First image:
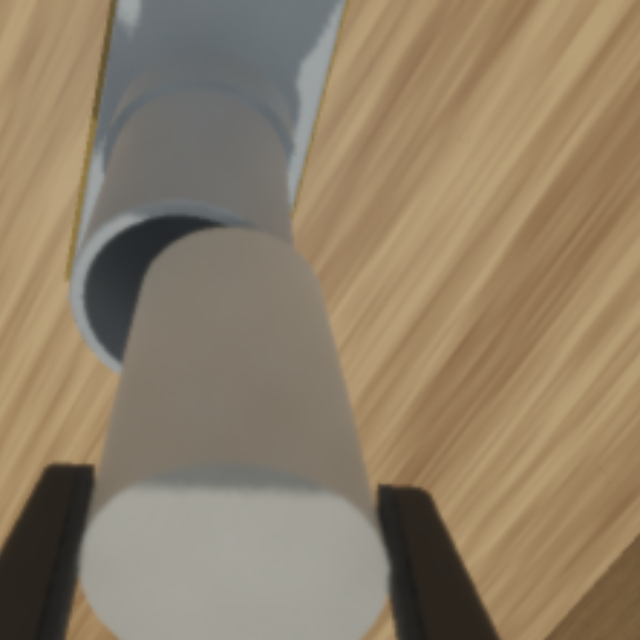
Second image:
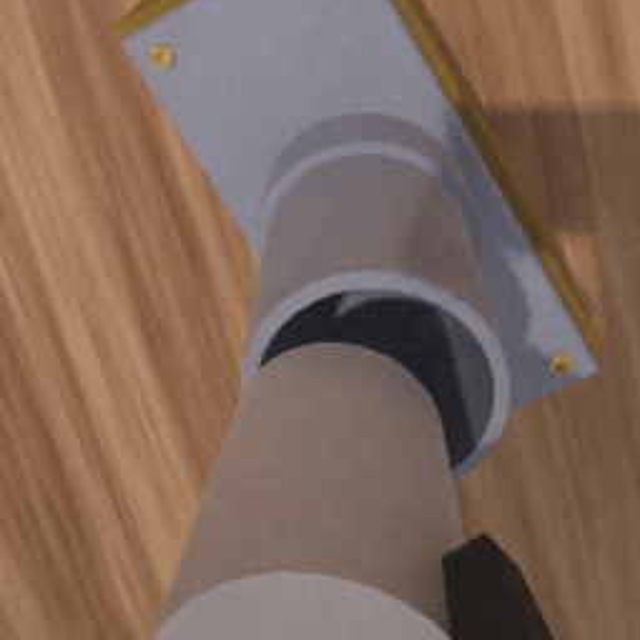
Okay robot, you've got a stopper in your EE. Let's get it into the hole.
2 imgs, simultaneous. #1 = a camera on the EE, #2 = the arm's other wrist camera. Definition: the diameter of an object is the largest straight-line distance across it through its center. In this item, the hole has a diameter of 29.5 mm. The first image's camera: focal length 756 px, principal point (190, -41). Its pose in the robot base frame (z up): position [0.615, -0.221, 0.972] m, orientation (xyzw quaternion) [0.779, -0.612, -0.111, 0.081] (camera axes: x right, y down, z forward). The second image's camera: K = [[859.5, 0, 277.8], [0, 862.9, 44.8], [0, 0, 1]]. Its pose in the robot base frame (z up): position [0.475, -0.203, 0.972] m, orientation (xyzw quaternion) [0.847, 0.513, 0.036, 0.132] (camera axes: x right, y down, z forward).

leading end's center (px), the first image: (231, 303)
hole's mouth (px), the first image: (183, 303)
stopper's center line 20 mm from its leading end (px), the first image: (231, 430)
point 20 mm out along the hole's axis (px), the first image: (169, 421)
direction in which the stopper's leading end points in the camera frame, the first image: [0.05, -0.31, 0.95]
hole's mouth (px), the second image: (374, 394)
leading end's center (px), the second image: (337, 435)
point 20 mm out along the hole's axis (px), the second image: (380, 522)
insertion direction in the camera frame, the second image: [0.07, -0.26, 0.96]
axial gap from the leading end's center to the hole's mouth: 1 mm
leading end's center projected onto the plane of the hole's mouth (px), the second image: (337, 430)
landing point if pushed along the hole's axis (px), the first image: (231, 299)
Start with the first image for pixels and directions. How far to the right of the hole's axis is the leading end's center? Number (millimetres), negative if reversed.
+7
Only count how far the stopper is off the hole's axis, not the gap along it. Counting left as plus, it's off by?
-7 mm
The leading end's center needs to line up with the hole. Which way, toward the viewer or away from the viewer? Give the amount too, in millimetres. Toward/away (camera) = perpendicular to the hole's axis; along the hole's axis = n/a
2 mm away
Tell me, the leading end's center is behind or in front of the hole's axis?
in front
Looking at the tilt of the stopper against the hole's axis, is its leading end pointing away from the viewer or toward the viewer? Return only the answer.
toward
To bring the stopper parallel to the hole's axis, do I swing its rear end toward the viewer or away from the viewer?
toward
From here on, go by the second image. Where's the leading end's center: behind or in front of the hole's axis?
behind
